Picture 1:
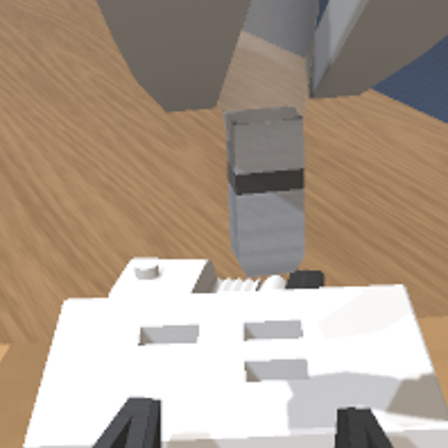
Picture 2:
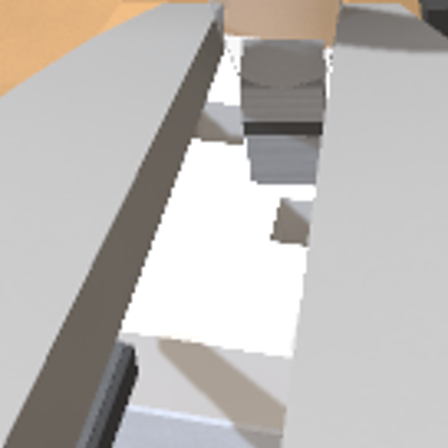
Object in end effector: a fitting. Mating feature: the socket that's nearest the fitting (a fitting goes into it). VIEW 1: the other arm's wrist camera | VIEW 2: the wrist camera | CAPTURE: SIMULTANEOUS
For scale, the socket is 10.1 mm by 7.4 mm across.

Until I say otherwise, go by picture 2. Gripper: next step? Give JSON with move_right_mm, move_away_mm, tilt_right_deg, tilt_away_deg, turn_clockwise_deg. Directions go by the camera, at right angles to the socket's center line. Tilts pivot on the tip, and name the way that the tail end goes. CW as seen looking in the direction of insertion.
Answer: {"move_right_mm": 1.8, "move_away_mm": 2.5, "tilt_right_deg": 0, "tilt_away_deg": 0, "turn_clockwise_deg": 9}
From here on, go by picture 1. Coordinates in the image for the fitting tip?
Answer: (267, 268)
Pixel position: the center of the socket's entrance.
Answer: (276, 370)
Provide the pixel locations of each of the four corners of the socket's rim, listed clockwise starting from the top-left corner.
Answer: (244, 361), (306, 358), (309, 379), (245, 382)
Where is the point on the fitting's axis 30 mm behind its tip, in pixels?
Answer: (262, 62)
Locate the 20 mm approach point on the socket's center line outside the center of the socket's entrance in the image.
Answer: (273, 251)
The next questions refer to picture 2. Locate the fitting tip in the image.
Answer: (291, 169)
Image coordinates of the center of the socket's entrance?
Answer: (309, 223)
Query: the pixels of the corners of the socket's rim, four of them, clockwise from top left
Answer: (280, 196), (348, 206), (338, 251), (269, 241)
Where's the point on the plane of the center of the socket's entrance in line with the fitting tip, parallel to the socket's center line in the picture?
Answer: (298, 240)
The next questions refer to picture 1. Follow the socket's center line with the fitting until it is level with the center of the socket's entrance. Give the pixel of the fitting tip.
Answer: (271, 378)
